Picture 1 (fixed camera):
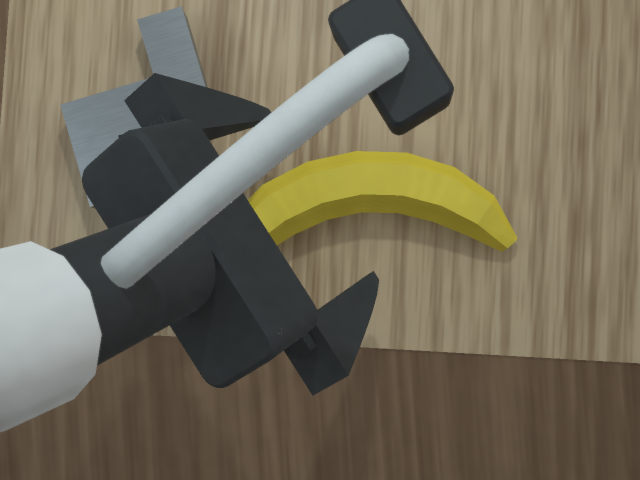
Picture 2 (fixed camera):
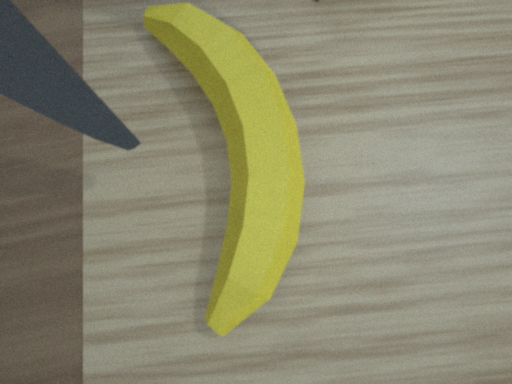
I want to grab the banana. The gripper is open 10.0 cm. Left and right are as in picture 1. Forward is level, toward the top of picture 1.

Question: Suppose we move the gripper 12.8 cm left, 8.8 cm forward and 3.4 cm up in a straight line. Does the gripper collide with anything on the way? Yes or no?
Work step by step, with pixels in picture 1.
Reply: Path of the gripper's tip: (321, 196) to (72, 20)
Height above the table: 4.1 cm to 7.5 cm
Nothing is in the way.
Answer: No
